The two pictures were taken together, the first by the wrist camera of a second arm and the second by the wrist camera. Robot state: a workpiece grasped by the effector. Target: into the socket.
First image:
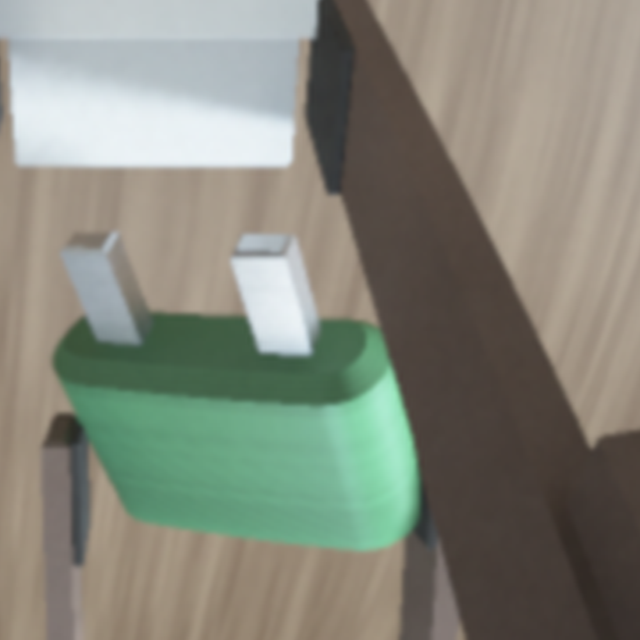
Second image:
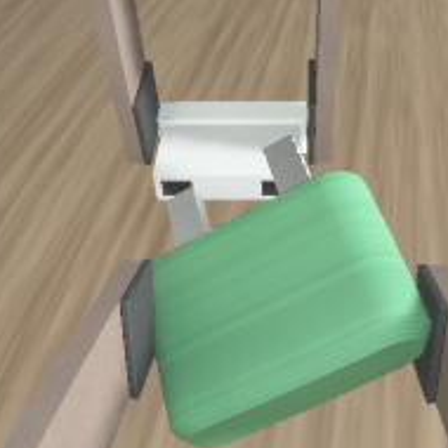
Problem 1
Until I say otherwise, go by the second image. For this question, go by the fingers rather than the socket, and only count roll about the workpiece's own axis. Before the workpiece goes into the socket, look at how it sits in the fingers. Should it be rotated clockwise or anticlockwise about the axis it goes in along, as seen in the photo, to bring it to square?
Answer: It should be rotated clockwise.
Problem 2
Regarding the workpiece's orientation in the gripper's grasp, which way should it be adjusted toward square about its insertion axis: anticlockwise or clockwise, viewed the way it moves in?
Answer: Clockwise
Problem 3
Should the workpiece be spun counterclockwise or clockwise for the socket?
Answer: Clockwise
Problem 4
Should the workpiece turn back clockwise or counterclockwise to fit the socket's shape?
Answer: clockwise
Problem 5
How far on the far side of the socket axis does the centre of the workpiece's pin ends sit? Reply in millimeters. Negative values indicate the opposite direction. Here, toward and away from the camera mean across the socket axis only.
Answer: -11
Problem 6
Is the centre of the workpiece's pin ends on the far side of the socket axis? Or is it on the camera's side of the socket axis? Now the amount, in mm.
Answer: 11 mm to the camera's side
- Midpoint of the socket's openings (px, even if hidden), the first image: [153, 149]
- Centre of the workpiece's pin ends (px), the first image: [171, 242]
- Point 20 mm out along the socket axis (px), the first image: [153, 281]
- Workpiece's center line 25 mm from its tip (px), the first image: [225, 391]
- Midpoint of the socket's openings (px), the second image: [227, 187]
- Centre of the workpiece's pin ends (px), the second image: [230, 171]
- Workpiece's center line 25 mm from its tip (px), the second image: [261, 269]
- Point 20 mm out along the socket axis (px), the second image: [219, 260]
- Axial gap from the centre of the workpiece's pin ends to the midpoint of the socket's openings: 6 mm
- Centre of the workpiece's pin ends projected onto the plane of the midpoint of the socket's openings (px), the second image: [233, 151]
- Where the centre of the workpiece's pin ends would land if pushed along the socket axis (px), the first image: [171, 197]
